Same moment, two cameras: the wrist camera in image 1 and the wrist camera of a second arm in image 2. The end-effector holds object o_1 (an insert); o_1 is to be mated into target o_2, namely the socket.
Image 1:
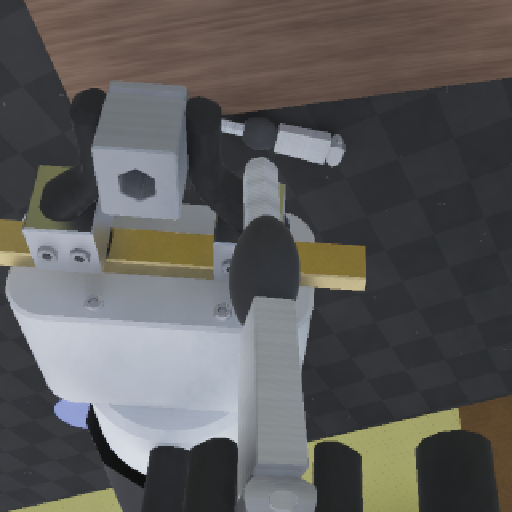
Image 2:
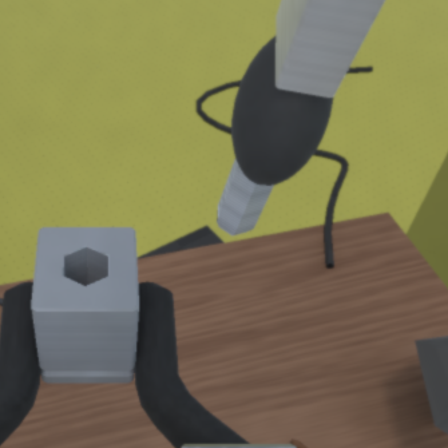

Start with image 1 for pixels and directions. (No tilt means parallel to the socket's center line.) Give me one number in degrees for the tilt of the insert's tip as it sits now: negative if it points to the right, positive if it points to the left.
+6°

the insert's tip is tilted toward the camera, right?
yes

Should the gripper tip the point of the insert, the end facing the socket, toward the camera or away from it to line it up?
Away from it

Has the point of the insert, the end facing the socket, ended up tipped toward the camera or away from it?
Toward the camera

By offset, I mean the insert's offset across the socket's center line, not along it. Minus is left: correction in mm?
-23.7 mm

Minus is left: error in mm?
23.7 mm

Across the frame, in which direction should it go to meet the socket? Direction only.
left

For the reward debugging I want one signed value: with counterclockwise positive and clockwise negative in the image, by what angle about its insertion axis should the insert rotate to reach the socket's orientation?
9°

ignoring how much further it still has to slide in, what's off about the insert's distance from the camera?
it's too close

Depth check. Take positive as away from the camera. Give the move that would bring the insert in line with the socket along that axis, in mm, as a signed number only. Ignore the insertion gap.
+11.8
